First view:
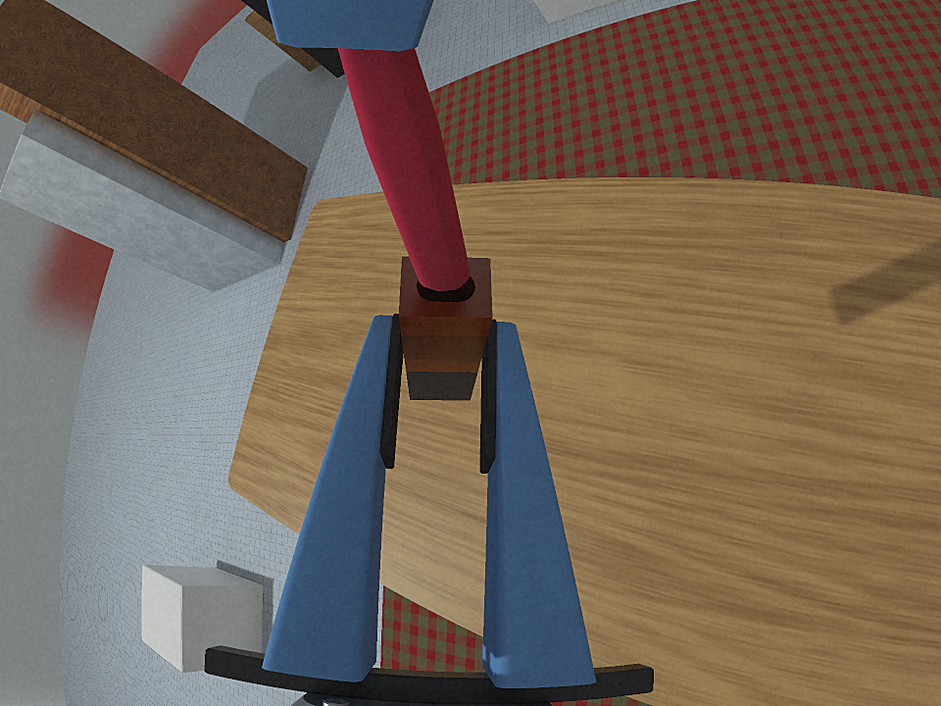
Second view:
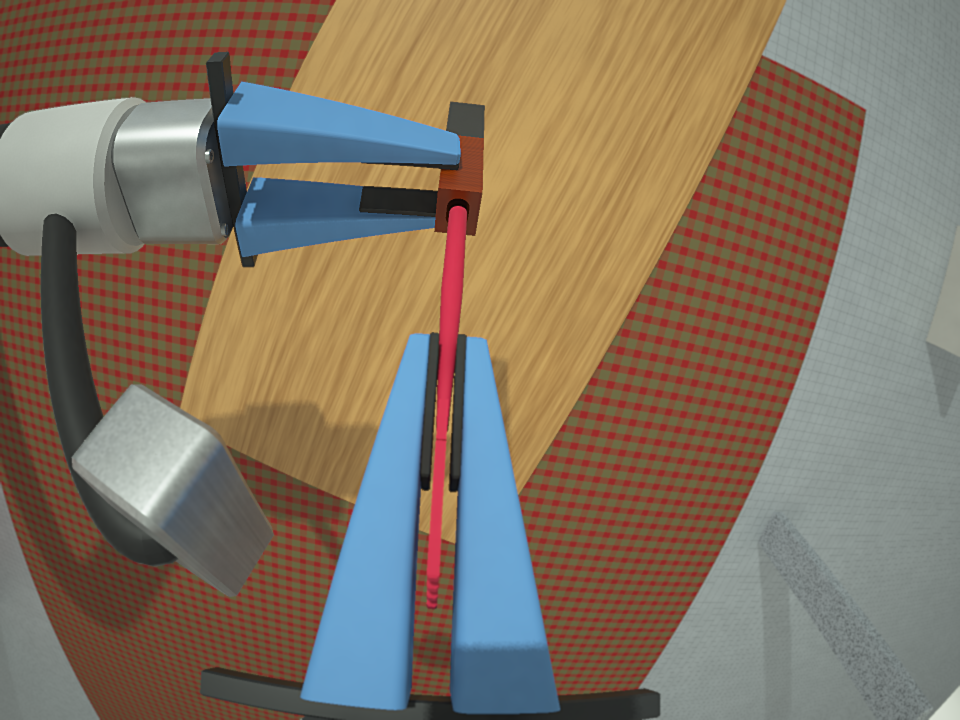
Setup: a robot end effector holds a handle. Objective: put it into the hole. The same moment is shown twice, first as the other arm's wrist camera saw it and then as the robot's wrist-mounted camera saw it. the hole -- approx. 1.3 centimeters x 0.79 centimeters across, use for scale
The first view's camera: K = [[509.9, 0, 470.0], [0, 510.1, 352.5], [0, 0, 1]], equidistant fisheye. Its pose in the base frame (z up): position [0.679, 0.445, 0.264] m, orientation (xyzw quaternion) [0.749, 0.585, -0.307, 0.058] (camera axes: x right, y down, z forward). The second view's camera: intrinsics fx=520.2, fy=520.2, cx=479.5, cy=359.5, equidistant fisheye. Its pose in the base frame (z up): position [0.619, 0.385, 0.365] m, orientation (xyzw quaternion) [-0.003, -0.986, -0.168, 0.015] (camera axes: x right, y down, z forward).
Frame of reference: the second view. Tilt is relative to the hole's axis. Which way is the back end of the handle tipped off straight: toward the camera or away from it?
The back end is tipped toward the camera.
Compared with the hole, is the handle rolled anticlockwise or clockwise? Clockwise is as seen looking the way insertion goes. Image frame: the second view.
anticlockwise
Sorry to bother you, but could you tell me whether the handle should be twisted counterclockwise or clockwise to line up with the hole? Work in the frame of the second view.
Clockwise
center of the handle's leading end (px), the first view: (446, 283)
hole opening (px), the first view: (445, 285)
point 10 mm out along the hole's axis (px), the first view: (447, 262)
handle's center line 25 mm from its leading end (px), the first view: (426, 216)
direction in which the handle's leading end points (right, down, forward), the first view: [0.10, 0.35, 0.93]
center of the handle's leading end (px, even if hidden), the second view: (458, 214)
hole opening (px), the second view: (457, 212)
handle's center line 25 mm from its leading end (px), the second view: (454, 254)
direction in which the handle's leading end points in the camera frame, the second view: [0.01, -0.71, 0.70]
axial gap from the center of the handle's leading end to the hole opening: 0.7 mm
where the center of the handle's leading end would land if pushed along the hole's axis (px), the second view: (458, 213)
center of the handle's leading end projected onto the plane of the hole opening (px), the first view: (446, 284)
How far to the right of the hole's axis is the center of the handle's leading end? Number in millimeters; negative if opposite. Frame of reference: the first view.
0.1
